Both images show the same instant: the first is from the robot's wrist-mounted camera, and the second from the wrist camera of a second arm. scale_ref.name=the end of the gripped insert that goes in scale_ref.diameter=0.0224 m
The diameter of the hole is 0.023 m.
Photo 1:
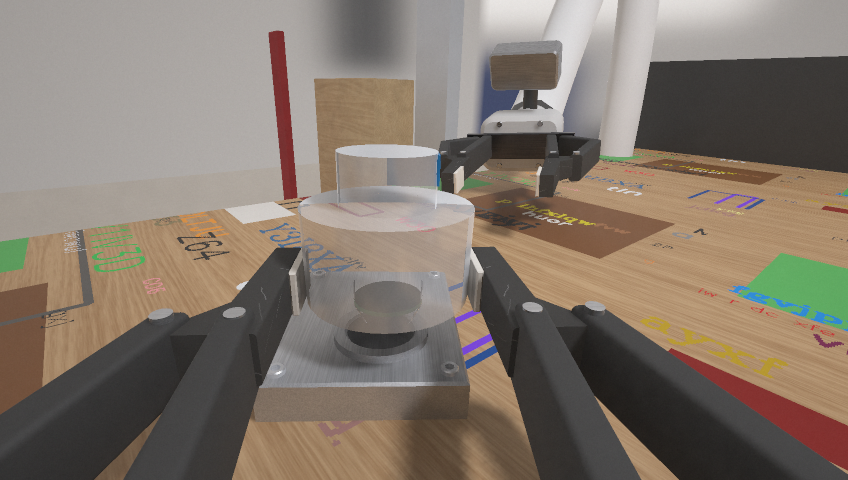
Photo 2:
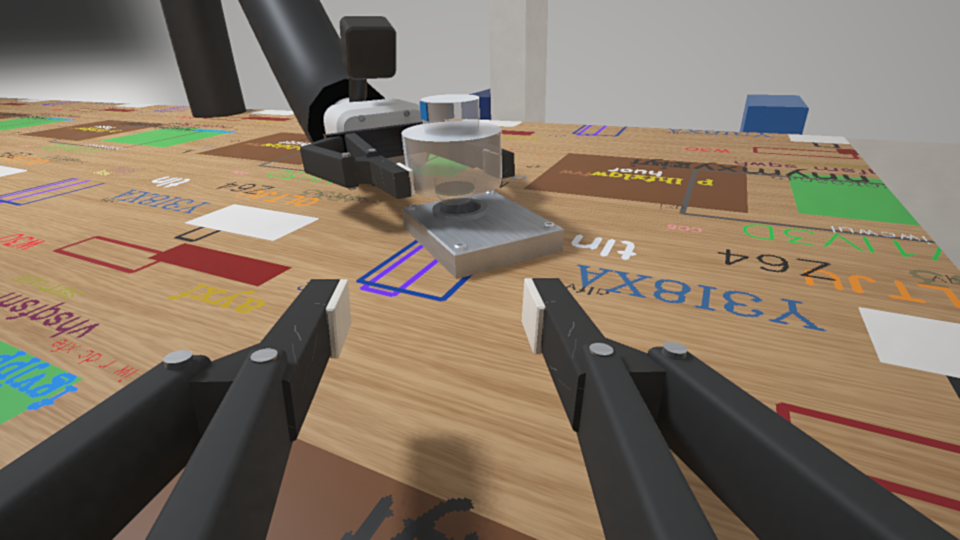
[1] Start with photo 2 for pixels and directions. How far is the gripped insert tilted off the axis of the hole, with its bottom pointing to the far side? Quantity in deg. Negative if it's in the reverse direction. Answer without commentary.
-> 1
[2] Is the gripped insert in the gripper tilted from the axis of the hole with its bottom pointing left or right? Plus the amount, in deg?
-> 0 deg
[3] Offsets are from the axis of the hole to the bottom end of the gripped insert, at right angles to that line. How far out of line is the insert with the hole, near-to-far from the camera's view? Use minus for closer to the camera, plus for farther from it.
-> -0.9 mm
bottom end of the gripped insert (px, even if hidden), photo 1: [388, 316]
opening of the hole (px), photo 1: [381, 327]
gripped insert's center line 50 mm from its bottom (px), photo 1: [387, 167]
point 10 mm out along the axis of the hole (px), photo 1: [381, 301]
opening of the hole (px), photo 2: [459, 206]
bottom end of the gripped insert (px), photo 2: [455, 200]
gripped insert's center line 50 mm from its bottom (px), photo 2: [450, 108]
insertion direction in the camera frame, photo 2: [0.04, 0.89, 0.45]
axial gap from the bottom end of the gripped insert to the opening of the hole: 4.4 mm
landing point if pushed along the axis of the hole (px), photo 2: [456, 207]
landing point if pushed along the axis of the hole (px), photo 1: [388, 327]
